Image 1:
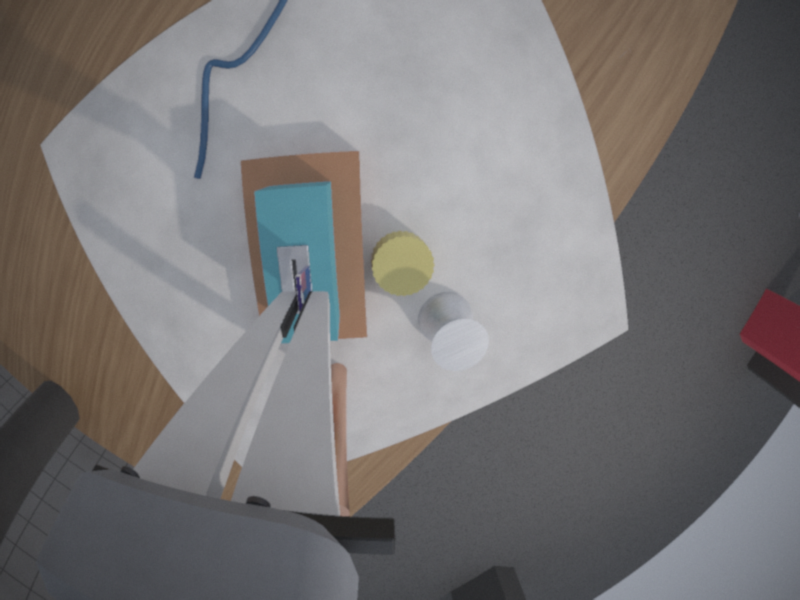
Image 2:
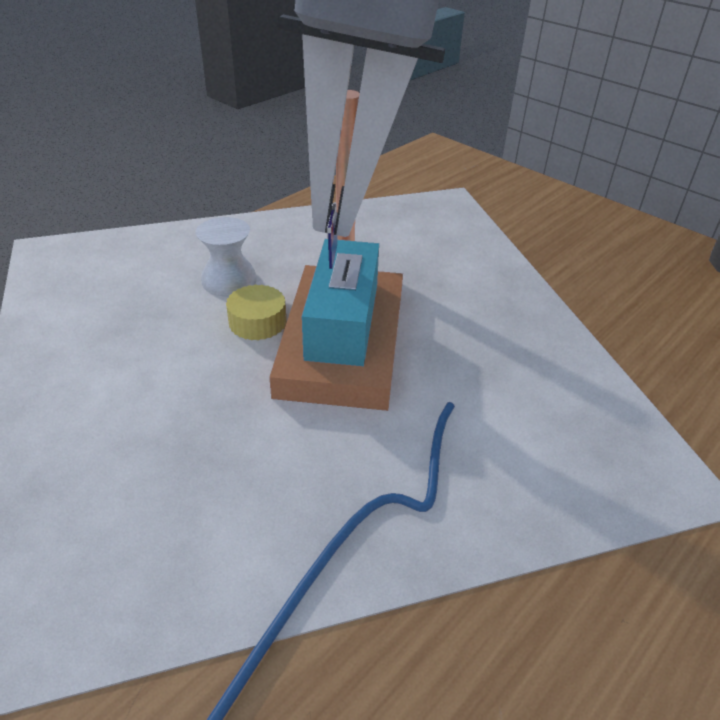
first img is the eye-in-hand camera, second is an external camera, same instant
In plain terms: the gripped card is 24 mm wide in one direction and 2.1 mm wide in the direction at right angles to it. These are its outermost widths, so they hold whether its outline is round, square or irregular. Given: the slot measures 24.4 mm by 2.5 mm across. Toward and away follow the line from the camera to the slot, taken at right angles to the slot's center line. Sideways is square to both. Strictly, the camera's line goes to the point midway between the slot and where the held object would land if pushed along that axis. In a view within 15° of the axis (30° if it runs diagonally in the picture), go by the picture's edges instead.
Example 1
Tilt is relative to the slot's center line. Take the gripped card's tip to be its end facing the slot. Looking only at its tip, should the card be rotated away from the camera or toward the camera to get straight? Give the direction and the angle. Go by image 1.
Toward the camera, 8.2°
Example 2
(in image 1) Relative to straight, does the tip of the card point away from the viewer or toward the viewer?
away
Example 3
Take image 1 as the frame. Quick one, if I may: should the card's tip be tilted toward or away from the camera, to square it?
Toward
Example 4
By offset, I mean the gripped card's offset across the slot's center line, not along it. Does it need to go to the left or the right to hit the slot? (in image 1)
left
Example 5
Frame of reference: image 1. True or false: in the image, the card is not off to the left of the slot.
True
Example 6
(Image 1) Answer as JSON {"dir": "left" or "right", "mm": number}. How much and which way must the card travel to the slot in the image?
{"dir": "left", "mm": 8.2}
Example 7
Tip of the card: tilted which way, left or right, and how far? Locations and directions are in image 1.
3.6° to the right
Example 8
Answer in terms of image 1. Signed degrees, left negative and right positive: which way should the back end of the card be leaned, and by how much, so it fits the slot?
+3.6°
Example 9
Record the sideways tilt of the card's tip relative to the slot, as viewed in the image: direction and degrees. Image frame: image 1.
Right, 3.6°
